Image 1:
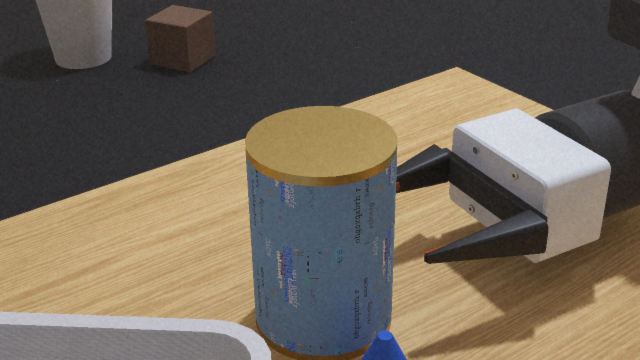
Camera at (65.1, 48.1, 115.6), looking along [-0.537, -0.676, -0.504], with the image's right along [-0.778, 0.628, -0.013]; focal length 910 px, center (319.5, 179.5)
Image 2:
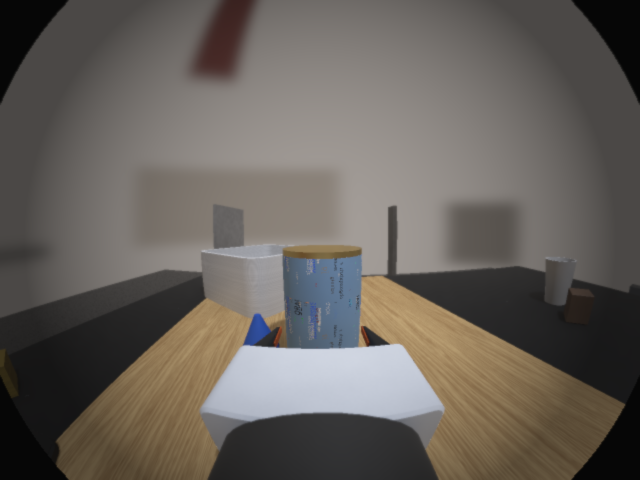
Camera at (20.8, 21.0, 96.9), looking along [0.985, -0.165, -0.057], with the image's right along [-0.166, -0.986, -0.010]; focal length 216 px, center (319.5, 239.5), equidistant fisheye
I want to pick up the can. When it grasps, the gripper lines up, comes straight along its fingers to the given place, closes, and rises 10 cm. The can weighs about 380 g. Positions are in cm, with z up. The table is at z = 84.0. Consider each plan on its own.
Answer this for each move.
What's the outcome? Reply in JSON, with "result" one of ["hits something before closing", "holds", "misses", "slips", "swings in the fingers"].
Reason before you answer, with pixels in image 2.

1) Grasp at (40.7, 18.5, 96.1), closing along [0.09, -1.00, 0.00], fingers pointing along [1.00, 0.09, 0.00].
Open fingertips: (276, 237) and (344, 235)
Their height above the table: 12.1 cm
Way in: clear.
Between the pads: nothing. They close 0.8 cm to the side of it.
Answer: {"result": "misses"}

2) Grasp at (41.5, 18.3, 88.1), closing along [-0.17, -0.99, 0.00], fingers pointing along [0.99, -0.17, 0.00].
Open fingertips: (282, 313) and (345, 313)
Their height above the table: 4.1 cm
Way in: a finger hits the can at (349, 326).
Answer: {"result": "hits something before closing"}
